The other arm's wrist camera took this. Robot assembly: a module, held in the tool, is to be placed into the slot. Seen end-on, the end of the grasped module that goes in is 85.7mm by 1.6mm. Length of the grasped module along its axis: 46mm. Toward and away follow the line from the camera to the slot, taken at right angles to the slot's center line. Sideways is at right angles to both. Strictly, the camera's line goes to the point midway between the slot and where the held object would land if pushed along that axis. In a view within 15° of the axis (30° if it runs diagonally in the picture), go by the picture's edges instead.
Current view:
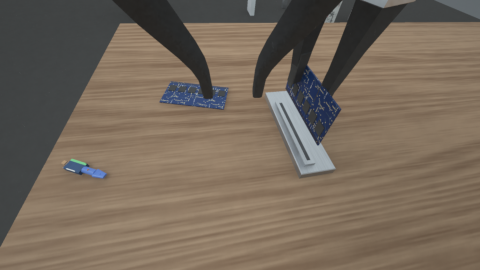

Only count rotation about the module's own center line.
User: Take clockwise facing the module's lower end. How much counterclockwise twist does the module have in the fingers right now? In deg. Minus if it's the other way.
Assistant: 20.1

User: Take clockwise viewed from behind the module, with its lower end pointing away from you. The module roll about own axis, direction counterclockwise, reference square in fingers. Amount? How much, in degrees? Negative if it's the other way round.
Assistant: -20.1
